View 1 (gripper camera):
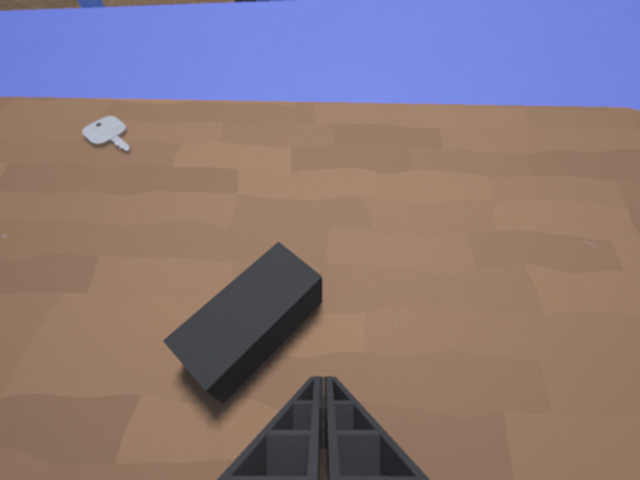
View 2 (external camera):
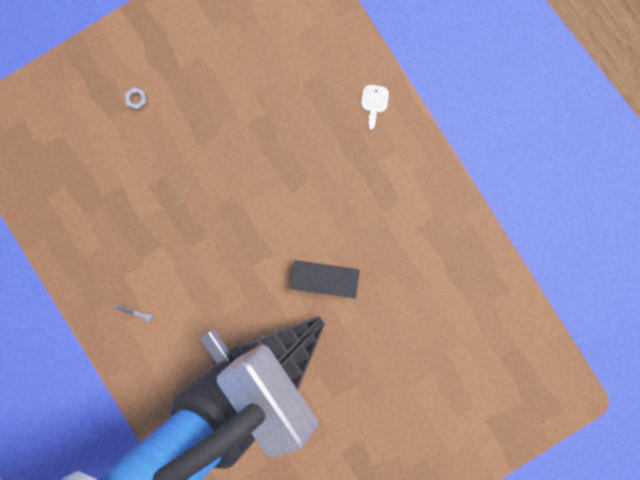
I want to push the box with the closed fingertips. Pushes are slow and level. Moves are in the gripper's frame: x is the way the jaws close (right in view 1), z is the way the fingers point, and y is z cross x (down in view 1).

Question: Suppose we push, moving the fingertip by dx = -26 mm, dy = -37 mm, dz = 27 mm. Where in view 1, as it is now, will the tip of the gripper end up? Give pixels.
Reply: (269, 291)

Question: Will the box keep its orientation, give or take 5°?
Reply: No.

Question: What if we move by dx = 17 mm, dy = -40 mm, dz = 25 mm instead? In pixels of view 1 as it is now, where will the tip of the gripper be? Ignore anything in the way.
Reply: (358, 286)

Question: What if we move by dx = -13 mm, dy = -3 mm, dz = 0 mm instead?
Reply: (292, 386)

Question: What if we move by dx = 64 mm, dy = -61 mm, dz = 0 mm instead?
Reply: (480, 246)
